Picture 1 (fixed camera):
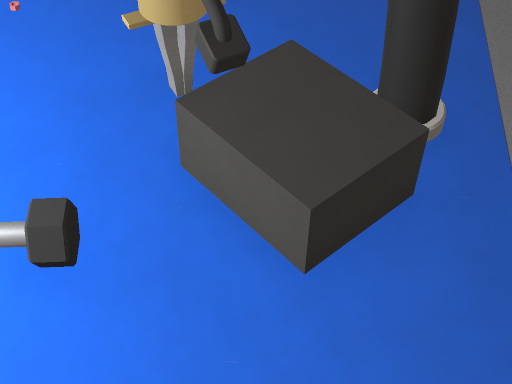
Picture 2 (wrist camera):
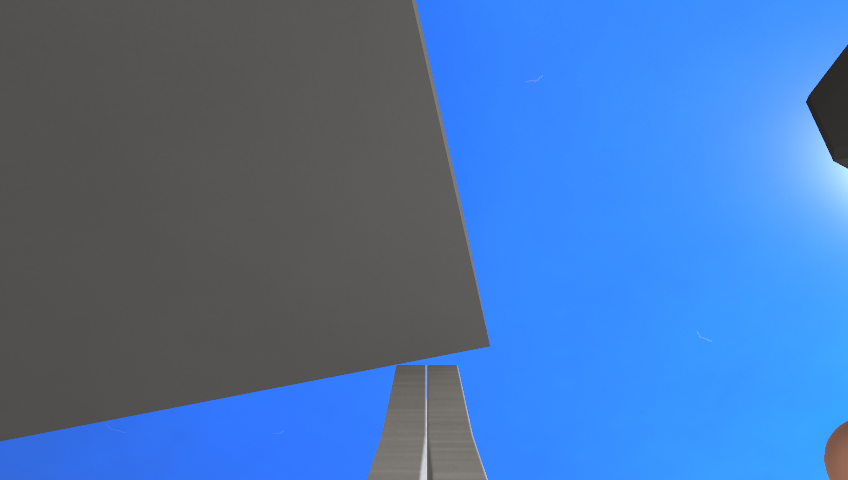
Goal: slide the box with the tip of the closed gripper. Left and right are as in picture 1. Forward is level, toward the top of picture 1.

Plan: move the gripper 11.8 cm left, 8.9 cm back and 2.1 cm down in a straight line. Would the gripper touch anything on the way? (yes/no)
no
